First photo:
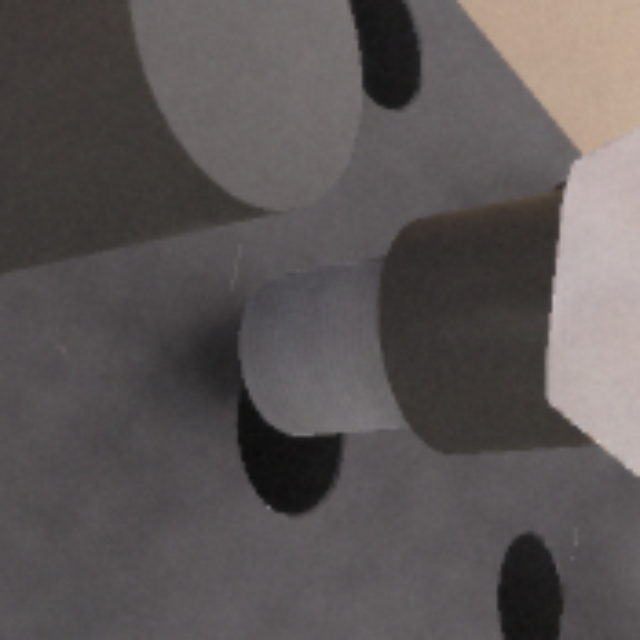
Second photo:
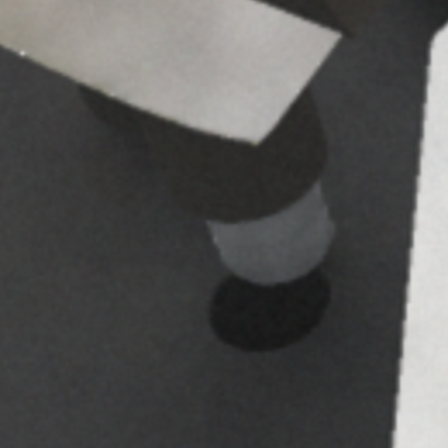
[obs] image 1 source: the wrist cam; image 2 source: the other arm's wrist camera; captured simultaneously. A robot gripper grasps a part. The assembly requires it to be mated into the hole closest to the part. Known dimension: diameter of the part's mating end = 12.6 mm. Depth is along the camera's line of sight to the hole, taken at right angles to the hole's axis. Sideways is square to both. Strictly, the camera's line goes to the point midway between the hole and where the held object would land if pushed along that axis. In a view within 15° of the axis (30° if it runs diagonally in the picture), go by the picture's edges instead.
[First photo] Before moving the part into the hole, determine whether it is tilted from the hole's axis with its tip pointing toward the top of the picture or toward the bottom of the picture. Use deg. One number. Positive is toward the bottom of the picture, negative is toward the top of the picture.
0.0

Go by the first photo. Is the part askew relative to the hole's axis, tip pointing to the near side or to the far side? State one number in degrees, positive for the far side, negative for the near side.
-1.6

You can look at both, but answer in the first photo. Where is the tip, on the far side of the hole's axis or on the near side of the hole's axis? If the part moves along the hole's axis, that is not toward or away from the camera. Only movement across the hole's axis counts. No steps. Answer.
near side
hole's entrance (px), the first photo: [293, 430]
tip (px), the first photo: [288, 355]
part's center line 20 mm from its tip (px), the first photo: [521, 324]
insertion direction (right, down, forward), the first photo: [-0.78, 0.14, 0.62]
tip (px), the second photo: [277, 240]
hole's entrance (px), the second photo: [269, 301]
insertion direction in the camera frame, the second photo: [0.08, 0.59, 0.80]
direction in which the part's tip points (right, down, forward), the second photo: [0.06, 0.58, 0.81]
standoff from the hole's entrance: 0.25 cm
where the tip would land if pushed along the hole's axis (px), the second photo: [283, 254]
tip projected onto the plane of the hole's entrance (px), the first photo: [263, 359]
